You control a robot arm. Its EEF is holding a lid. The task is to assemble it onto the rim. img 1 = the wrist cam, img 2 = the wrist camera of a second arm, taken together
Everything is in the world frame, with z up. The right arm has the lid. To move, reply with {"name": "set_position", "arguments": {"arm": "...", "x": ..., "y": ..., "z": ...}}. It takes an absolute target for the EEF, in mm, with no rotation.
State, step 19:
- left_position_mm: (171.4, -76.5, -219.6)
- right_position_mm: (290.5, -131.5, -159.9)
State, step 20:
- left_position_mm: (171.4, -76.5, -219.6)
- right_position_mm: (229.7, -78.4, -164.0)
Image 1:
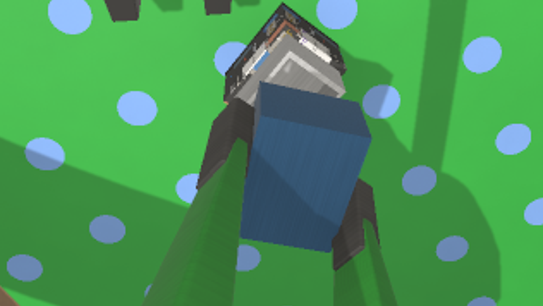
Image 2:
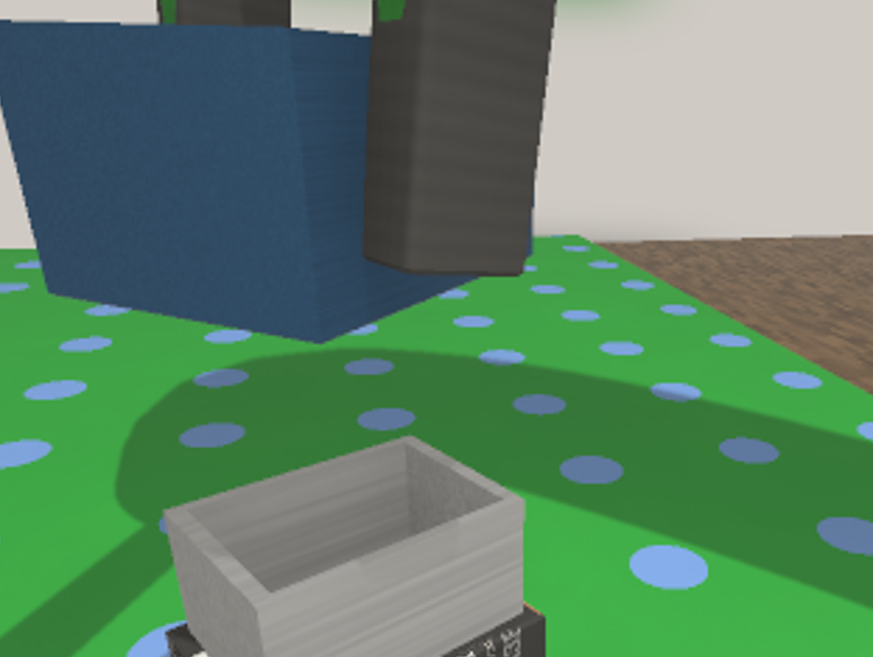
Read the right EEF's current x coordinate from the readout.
229.7 mm
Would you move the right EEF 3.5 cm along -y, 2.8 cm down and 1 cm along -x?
{"name": "set_position", "arguments": {"arm": "right", "x": 219.7, "y": -113.4, "z": -192.0}}
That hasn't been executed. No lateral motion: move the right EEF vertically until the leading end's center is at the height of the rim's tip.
{"name": "set_position", "arguments": {"arm": "right", "x": 229.7, "y": -78.4, "z": -195.5}}
